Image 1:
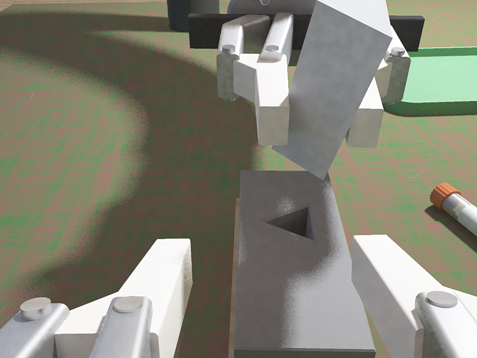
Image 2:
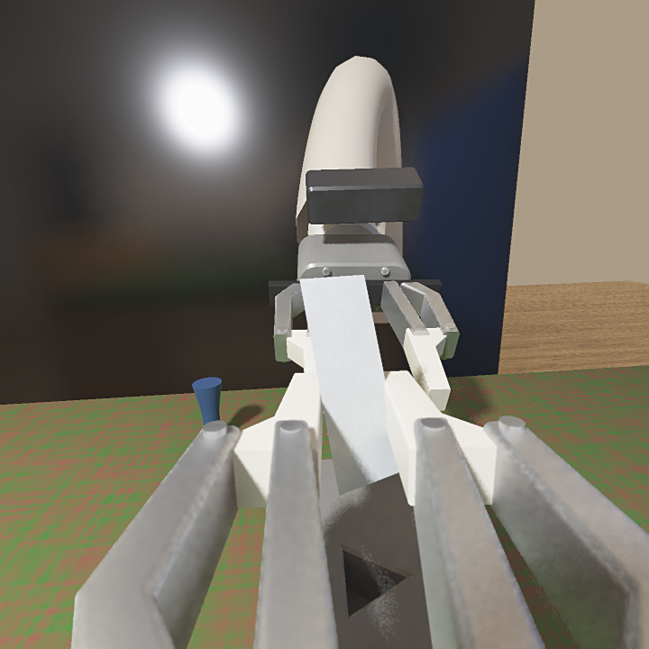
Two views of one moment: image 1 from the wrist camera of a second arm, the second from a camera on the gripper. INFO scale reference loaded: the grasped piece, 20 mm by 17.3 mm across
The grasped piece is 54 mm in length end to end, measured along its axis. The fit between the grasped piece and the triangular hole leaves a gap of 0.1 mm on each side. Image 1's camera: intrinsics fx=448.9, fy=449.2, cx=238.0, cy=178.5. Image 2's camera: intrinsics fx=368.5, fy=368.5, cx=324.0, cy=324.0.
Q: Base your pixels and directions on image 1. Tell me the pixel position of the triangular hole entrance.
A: (295, 220)

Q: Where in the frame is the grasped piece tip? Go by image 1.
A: (305, 154)

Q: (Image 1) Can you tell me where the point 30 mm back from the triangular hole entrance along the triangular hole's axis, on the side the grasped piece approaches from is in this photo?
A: (301, 151)

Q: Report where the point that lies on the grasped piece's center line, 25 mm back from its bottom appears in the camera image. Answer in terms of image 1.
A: (327, 99)

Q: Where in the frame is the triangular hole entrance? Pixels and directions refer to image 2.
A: (366, 576)

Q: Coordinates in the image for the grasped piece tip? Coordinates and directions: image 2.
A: (360, 478)

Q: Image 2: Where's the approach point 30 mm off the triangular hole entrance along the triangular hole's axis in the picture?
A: (366, 486)

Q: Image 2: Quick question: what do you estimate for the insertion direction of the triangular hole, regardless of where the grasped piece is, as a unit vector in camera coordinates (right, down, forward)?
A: [0.03, 0.97, 0.25]

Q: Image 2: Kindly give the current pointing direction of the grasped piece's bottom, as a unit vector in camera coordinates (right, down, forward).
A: [0.18, 0.98, -0.09]

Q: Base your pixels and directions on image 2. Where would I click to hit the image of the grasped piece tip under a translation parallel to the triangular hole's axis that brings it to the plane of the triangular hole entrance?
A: (360, 568)

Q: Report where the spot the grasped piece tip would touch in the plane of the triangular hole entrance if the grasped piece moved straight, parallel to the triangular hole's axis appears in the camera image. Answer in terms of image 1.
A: (299, 225)

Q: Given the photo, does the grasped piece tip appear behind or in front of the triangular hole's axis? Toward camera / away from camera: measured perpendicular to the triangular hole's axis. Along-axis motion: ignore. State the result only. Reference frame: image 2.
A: Behind

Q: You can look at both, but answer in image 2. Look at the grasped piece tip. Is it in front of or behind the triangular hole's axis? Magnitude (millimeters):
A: 2.6 mm behind

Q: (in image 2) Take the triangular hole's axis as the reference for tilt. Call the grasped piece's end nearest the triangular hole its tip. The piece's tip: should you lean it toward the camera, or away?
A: away

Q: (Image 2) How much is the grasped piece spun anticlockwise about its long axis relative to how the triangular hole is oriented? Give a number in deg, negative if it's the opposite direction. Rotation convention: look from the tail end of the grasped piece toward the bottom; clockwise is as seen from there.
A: -2

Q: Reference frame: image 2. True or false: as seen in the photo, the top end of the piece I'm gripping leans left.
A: True

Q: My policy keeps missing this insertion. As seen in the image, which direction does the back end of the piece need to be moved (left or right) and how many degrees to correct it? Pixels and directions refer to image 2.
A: Right, 11 degrees
